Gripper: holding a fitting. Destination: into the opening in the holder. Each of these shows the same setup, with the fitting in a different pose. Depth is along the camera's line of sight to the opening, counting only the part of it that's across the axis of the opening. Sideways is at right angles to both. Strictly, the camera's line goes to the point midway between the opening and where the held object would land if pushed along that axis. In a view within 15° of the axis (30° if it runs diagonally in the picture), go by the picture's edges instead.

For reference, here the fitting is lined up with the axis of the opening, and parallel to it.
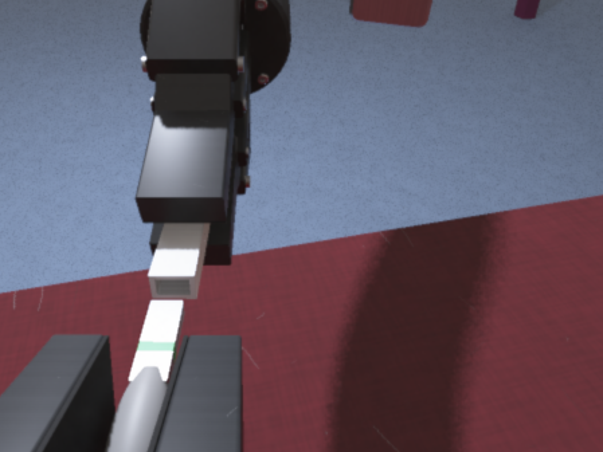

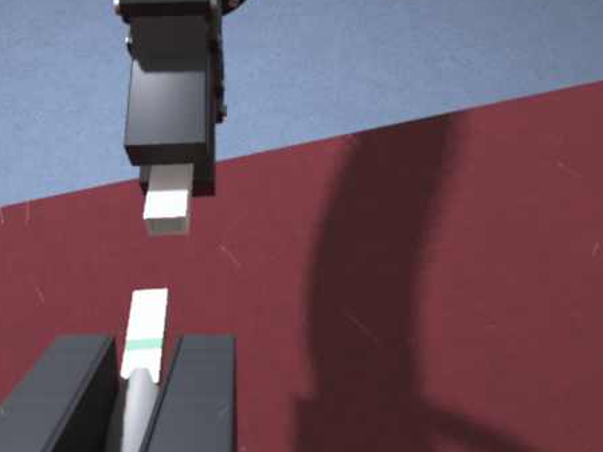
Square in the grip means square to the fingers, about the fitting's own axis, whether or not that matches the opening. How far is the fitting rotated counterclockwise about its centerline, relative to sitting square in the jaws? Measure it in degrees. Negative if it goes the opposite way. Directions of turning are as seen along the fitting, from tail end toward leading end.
1

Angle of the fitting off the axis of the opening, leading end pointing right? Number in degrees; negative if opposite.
0
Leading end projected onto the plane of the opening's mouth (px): [162, 210]
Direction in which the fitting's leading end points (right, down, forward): [-0.06, -0.69, 0.73]

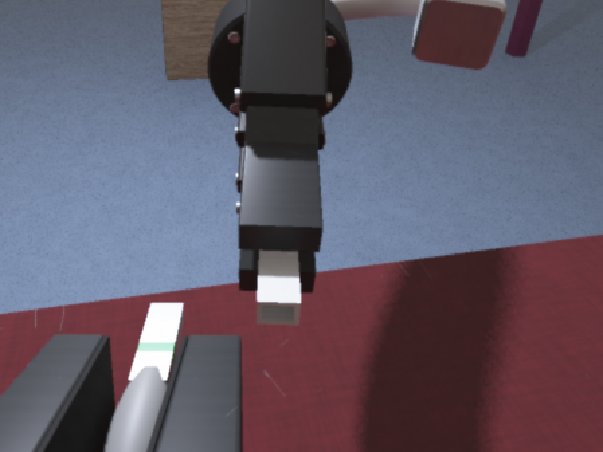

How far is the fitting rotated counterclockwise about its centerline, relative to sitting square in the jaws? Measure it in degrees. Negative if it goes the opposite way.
0

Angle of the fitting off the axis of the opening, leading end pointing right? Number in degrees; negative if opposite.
0
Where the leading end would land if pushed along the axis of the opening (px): [173, 289]
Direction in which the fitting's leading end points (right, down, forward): [0.01, -0.47, 0.88]

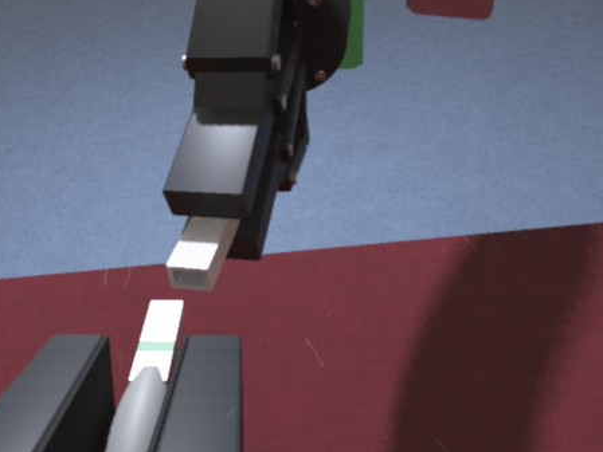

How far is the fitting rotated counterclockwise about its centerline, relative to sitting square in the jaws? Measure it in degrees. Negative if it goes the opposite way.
0

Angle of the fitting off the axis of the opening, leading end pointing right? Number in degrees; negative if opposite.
-10
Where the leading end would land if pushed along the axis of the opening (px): [184, 272]
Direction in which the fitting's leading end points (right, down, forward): [0.01, -0.52, 0.86]

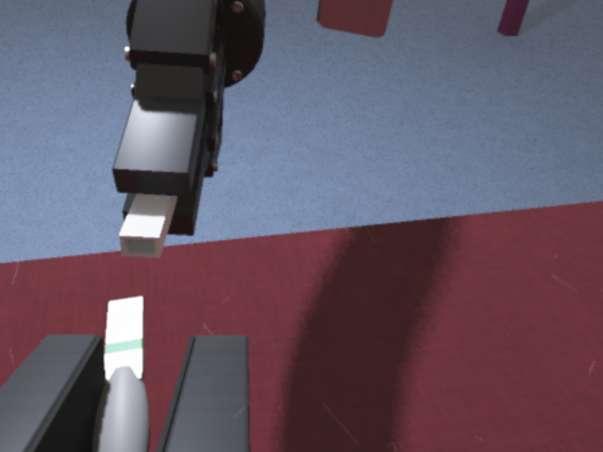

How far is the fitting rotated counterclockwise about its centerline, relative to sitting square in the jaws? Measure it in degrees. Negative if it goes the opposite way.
0

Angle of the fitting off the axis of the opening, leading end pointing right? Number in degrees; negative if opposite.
-12
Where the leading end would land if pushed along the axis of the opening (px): [151, 230]
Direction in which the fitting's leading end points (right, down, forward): [-0.20, -0.55, 0.81]

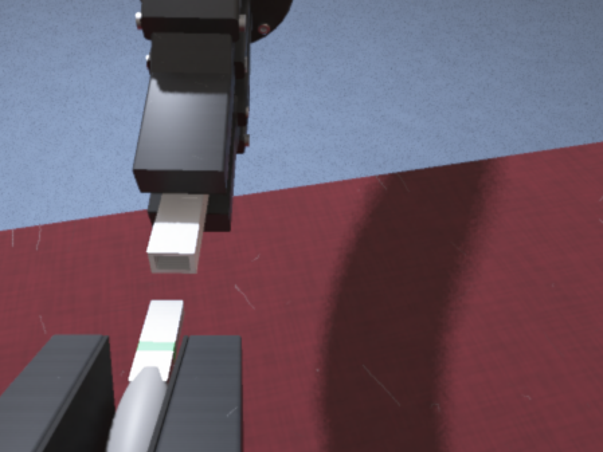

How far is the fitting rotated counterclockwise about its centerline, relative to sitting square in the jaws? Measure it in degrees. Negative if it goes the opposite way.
0

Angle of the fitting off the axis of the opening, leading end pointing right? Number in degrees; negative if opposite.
2
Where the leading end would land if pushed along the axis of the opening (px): [174, 276]
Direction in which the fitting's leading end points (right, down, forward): [0.01, -0.52, 0.86]

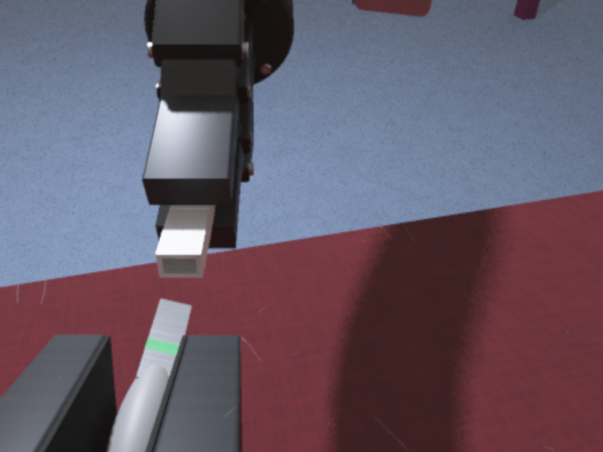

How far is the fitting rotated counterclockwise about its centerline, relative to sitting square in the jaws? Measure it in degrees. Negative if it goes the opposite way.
-17

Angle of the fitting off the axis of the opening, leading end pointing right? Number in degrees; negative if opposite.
2
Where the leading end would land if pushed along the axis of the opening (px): [181, 277]
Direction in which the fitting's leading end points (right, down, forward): [0.04, -0.50, 0.87]

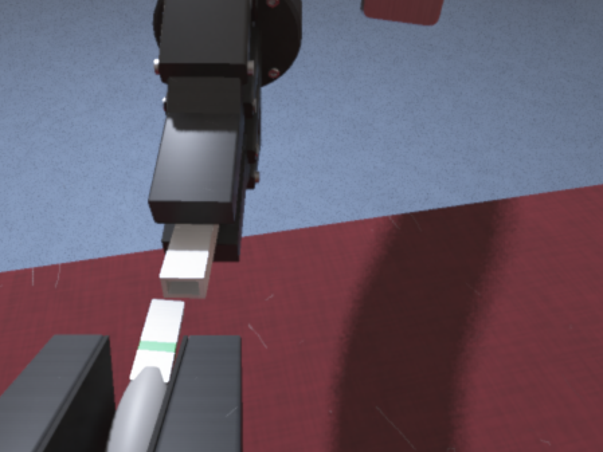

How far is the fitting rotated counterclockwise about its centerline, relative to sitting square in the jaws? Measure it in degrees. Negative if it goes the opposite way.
-6

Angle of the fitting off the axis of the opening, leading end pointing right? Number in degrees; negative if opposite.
-1
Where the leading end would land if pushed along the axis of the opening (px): [177, 272]
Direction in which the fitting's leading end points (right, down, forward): [0.01, -0.52, 0.86]
